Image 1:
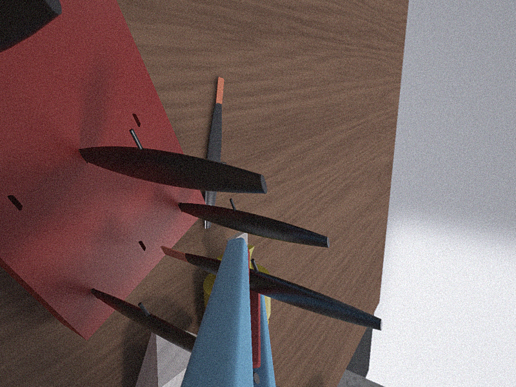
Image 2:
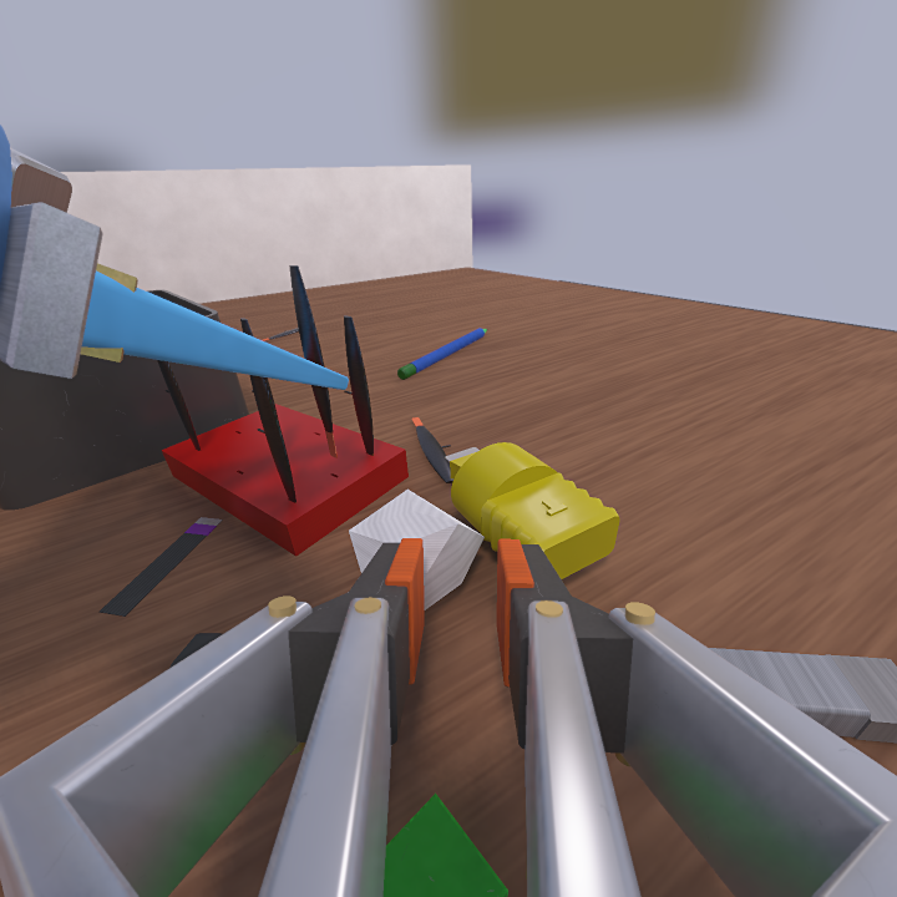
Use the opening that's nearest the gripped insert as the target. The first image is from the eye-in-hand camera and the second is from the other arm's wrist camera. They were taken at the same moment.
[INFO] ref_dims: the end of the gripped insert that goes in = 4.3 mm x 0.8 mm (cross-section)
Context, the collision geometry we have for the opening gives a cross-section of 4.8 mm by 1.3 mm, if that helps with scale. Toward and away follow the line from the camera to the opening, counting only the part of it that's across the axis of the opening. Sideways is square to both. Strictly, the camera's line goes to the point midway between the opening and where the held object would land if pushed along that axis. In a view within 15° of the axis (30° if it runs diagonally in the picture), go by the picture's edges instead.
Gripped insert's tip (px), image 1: (162, 249)
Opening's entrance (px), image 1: (142, 245)
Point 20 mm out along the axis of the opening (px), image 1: (183, 260)
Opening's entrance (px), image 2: (334, 475)
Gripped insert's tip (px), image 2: (334, 456)
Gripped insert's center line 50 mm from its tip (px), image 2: (308, 334)
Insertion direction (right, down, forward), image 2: [0.05, 0.86, 0.51]
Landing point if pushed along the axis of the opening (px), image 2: (338, 474)
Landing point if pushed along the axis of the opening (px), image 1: (146, 243)

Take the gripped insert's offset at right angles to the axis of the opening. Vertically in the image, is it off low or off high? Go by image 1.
High

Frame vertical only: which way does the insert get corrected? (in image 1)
Toward the bottom
